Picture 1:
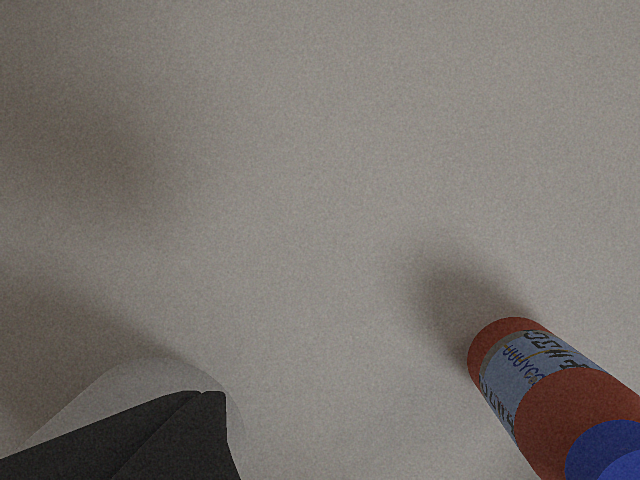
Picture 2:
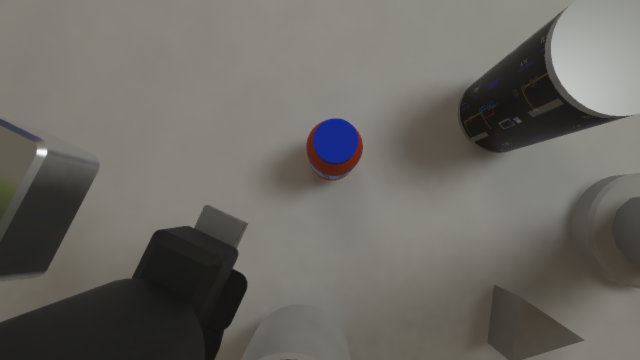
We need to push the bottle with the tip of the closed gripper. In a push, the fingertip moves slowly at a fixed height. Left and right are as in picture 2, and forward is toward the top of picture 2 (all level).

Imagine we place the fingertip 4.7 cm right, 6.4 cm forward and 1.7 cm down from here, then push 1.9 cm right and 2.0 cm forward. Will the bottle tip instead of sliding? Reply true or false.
true
